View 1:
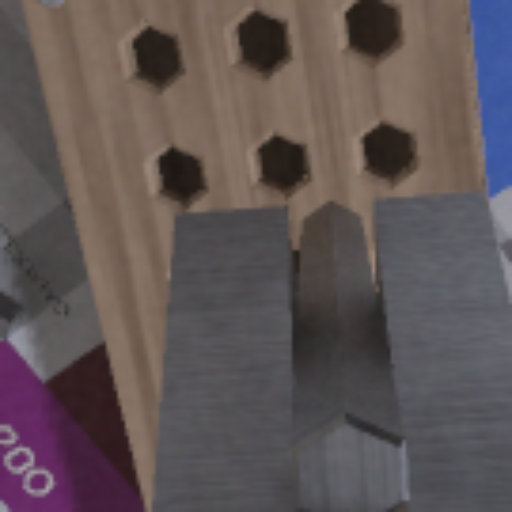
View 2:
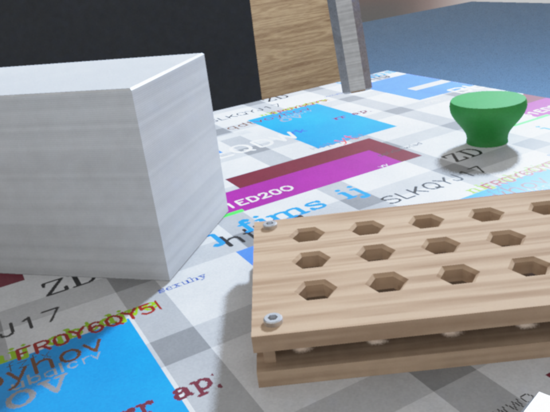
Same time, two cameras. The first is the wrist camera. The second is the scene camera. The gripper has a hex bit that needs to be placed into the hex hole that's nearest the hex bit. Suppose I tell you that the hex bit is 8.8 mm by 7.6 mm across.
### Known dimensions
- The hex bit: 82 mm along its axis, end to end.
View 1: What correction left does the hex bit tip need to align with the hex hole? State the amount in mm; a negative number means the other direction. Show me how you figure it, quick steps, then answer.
Tip at (332, 234), hex hole at (385, 153)
Gap along the axis ≈ 44.6 mm
Pushed straight in, it lands at (377, 152)
Its miss has a component of 8.3 px left
Scale that way ≈ 6.22 px/mm
Offset = 8.3 / 6.22 = 1.3 mm
Final answer: -1.3
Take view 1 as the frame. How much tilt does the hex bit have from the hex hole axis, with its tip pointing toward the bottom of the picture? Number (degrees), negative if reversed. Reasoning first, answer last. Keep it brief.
Tip at (332, 234)
50 mm back along its center line: (340, 342)
If it were straight, that would be at (245, 392)
The difference has a component of 50.9 px toward the top of the picture
At about 10.15 px/mm, that's 50.9 / 10.15 = 5.0 mm
Its back end leans asin(5.0 / 50) = 6° that way, so its tip points toward the bottom of the picture
Final answer: 6
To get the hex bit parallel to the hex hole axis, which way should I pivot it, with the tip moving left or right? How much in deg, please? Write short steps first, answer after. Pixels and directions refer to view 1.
Tip at (332, 234)
50 mm back along its center line: (340, 342)
If it were straight, that would be at (245, 392)
The difference has a component of 94.4 px right
At about 10.82 px/mm, that's 94.4 / 10.82 = 8.7 mm
Its back end leans asin(8.7 / 50) = 10° that way, so its tip points left
Final answer: Right, 10°
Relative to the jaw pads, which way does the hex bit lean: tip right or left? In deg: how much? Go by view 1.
0°
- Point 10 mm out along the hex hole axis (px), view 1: (377, 168)
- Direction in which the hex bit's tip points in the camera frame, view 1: [-0.02, -0.36, 0.93]
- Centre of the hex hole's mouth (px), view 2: (366, 227)
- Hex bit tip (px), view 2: (357, 91)
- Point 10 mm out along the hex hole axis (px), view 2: (364, 199)
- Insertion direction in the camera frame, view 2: [0.11, 0.92, 0.38]
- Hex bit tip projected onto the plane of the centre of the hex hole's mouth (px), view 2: (366, 229)
